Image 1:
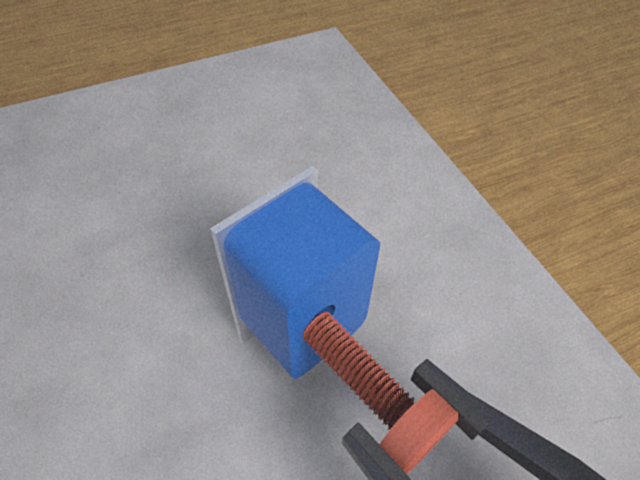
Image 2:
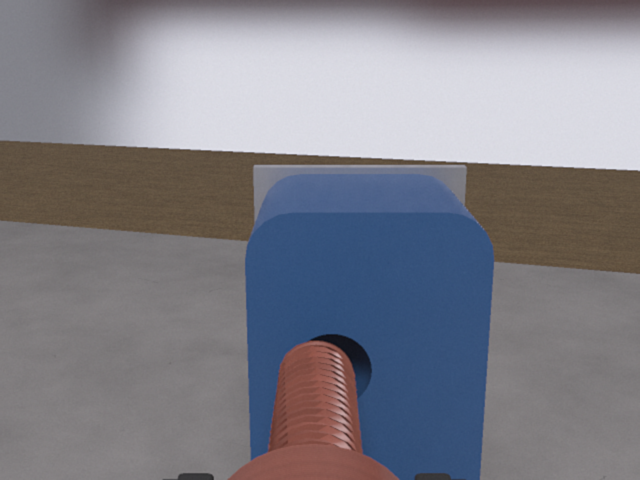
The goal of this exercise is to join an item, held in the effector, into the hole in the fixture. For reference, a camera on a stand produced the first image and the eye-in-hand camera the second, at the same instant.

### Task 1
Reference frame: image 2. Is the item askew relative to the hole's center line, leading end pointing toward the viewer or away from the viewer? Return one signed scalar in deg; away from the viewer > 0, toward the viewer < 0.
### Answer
0
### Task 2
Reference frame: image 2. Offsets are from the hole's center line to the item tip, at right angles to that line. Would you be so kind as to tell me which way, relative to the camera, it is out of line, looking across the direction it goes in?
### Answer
Away from the camera
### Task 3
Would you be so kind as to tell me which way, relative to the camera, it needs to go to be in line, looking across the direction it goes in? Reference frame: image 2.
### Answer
Toward the camera
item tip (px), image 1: [315, 325]
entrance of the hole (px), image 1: [320, 319]
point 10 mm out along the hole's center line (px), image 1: [333, 332]
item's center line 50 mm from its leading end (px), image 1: [383, 395]
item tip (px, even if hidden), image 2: [316, 374]
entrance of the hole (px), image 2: [331, 371]
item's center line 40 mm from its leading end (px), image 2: [314, 460]
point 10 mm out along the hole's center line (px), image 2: [332, 389]
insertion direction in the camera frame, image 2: [0.00, -0.26, 0.96]
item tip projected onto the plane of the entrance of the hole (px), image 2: [316, 374]
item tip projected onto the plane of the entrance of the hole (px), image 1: [315, 324]
